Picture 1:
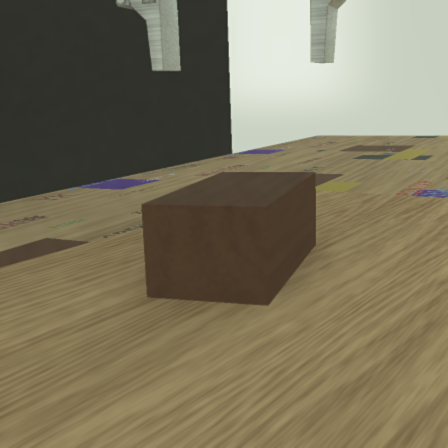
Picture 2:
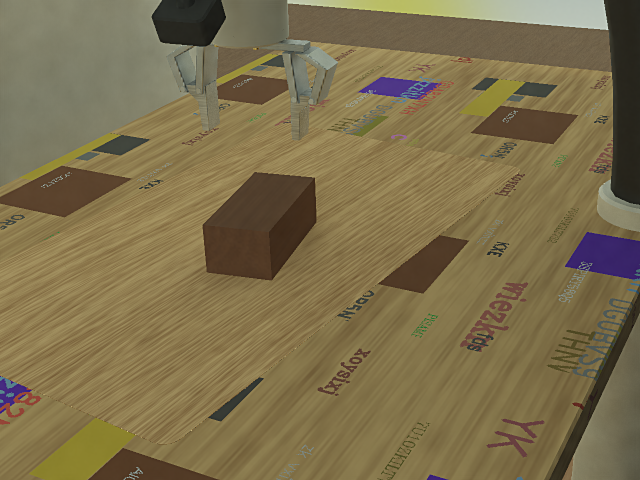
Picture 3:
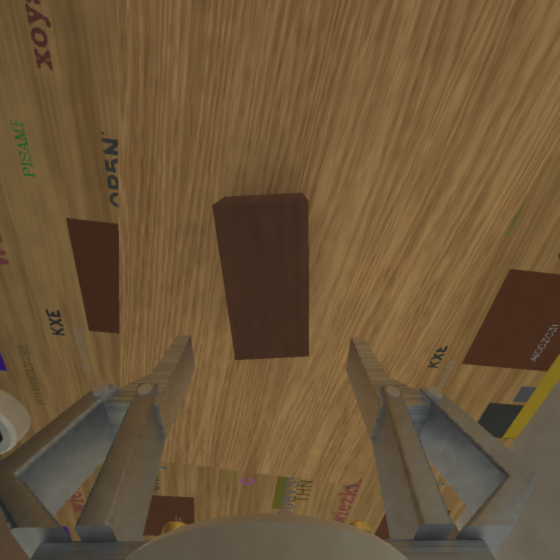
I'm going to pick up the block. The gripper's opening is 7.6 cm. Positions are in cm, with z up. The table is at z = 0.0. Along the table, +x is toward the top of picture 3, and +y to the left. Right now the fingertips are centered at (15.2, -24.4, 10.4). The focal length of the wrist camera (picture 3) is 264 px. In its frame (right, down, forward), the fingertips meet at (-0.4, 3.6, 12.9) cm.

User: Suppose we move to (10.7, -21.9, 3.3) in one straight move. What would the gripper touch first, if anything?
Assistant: The block

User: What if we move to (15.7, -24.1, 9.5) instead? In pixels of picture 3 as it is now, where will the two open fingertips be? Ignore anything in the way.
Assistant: (192, 332) and (339, 334)

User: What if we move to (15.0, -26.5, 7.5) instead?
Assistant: (243, 322) and (371, 324)

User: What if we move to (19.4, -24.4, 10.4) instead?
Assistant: (179, 272) and (358, 276)

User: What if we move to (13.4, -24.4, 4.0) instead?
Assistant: (221, 314) and (323, 316)

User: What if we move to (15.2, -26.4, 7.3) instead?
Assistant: (241, 317) and (368, 319)

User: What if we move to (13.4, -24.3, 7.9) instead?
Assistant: (207, 348) and (332, 350)

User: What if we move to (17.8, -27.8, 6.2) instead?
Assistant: (264, 270) and (391, 273)
